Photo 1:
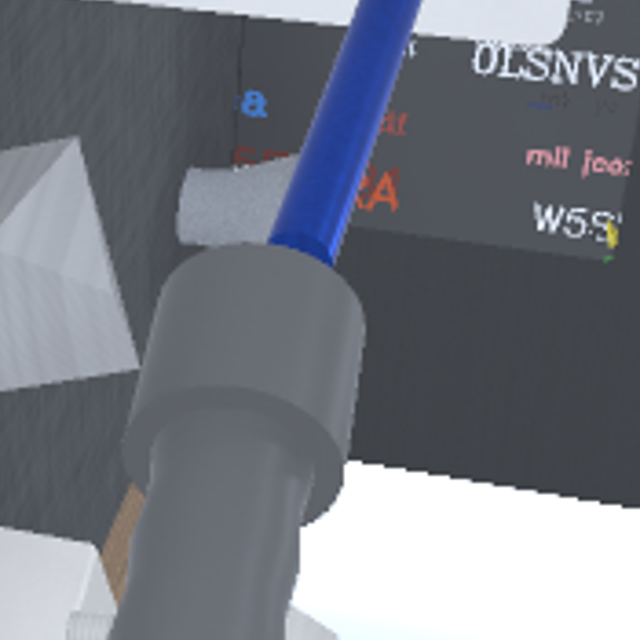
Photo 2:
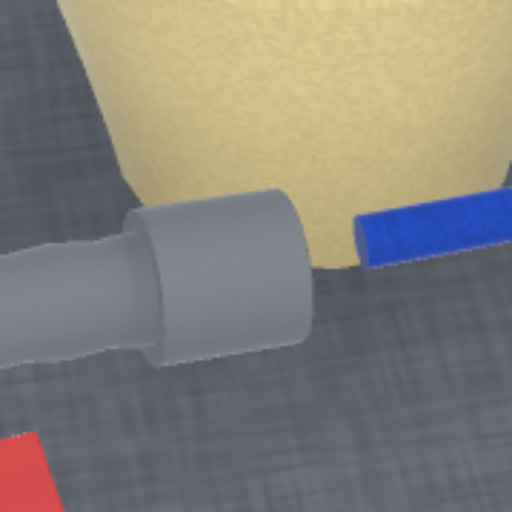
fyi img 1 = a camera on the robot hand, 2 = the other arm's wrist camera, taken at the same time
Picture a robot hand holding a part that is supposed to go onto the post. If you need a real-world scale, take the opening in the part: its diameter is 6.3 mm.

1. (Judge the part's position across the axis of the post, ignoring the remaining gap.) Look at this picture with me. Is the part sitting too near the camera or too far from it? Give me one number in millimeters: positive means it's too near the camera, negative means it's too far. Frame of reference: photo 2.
-1 mm
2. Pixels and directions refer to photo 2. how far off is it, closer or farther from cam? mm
farther, 1 mm
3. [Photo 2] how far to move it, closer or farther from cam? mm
closer, 1 mm
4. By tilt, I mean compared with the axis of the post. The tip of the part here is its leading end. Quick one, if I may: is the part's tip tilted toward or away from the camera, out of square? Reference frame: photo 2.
Away
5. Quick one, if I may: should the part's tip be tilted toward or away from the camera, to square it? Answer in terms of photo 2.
Toward
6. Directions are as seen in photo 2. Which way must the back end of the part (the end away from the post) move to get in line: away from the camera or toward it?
Away from the camera
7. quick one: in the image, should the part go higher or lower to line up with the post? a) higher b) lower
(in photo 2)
a
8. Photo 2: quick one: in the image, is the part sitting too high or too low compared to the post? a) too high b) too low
b
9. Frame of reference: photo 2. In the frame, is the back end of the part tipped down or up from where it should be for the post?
up
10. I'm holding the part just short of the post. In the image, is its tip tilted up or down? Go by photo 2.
Down
